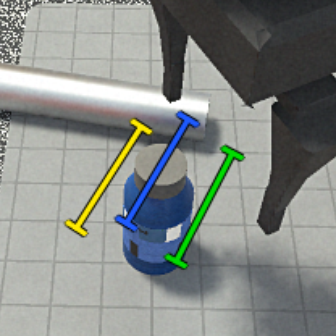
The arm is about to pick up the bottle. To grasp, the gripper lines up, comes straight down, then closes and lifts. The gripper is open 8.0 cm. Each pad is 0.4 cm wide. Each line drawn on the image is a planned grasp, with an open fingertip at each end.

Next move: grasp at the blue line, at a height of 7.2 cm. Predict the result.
It's held firmly, and lifts cleanly.
